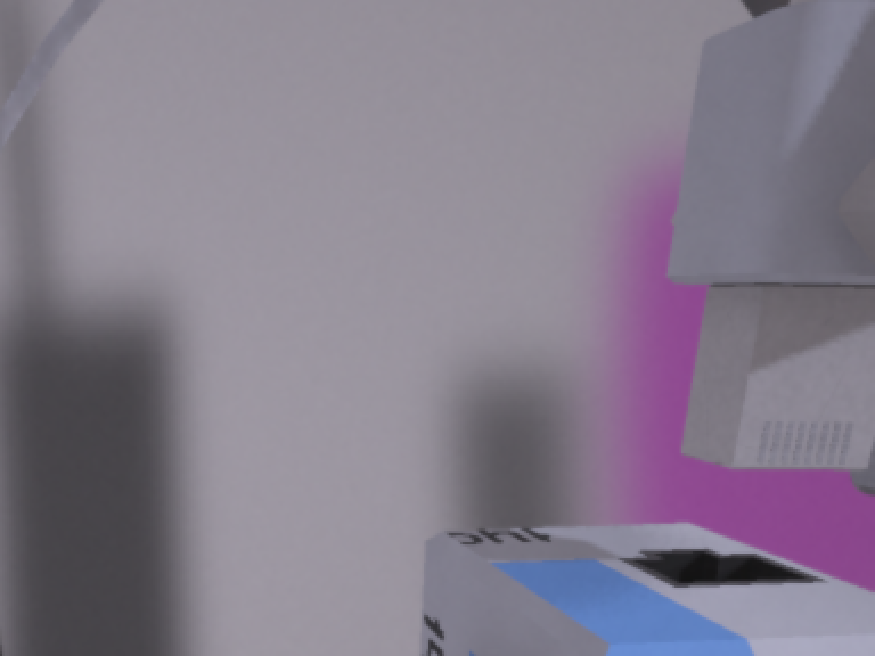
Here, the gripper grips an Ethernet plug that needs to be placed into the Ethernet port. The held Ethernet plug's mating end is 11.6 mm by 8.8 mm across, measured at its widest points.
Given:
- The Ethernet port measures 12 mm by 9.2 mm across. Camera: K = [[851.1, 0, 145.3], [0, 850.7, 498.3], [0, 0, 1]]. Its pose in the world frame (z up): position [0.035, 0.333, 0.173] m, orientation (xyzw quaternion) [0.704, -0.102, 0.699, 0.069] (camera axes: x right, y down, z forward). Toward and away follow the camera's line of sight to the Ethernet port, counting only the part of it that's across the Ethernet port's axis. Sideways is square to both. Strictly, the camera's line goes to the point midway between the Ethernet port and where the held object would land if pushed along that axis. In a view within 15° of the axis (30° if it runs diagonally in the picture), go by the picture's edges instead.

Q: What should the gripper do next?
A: Tilt the Ethernet plug's rear end 2° left, pivoting on its leading end. Shift the Ethernet plug 2.8 mm left and 3.0 mm to the far side. Then guide it straight in.
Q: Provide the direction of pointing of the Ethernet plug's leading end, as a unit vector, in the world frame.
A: [-0.01, -1.00, -0.06]
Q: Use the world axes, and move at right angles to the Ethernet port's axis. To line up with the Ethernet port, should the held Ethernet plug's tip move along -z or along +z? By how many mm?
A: -z, 0.5 mm
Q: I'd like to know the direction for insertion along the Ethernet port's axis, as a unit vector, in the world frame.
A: [-0.02, -1.00, -0.02]
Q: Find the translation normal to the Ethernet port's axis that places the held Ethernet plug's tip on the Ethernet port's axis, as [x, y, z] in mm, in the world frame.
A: [4.1, -0.1, -0.5]
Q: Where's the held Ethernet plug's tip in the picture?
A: (769, 462)
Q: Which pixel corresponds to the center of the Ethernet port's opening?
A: (717, 569)
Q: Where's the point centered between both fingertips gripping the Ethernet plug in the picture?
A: (792, 243)
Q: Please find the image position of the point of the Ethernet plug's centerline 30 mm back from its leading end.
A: (840, 88)
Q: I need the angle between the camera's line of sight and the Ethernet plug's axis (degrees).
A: 82°
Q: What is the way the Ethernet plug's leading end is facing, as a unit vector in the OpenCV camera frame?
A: [-0.02, 0.97, 0.23]
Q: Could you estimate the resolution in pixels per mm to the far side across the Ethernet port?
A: 2.8
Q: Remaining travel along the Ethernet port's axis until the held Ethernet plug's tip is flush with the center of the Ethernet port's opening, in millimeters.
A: 11.0 mm
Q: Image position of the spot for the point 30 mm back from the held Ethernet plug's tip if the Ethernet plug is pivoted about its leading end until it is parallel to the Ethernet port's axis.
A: (821, 89)
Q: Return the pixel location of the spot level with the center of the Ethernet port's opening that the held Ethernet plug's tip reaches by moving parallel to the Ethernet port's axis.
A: (753, 583)
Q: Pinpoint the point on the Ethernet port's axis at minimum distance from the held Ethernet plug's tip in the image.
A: (731, 454)
